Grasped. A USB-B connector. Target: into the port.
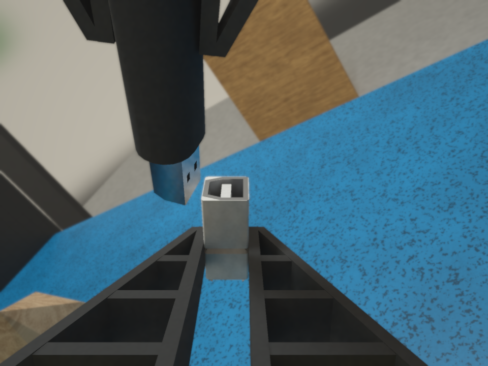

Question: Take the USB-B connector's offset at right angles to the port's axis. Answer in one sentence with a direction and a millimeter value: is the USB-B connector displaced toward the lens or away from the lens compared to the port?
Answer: It is displaced 7 mm toward the lens.

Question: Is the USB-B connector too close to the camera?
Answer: Yes.

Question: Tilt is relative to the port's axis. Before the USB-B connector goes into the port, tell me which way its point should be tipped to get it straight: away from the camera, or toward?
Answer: Toward

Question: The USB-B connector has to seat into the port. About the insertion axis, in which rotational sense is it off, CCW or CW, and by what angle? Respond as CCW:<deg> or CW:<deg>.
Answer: CW:16.7

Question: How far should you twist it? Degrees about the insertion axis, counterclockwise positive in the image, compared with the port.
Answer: +16.7

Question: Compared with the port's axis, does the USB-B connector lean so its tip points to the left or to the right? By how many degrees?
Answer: 0.8 degrees left

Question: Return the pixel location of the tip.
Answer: (176,188)

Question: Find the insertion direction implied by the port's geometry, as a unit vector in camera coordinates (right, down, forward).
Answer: [0.00, 0.88, 0.48]

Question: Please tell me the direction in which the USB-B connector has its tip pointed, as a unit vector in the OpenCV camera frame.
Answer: [-0.04, 0.73, 0.68]

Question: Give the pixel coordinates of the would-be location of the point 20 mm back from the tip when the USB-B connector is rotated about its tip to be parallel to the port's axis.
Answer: (167,91)

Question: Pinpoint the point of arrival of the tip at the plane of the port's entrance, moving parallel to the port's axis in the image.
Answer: (178,208)

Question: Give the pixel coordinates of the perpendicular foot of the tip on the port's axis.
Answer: (225,169)

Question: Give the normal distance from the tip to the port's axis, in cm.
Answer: 1.3
